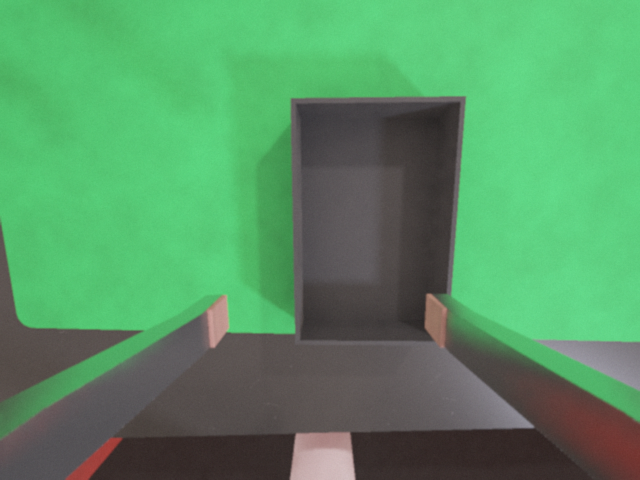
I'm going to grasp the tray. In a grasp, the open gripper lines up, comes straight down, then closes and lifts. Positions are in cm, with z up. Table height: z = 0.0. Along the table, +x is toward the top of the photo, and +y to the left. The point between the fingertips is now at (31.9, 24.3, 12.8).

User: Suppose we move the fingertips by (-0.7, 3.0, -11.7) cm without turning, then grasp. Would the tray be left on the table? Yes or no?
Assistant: No
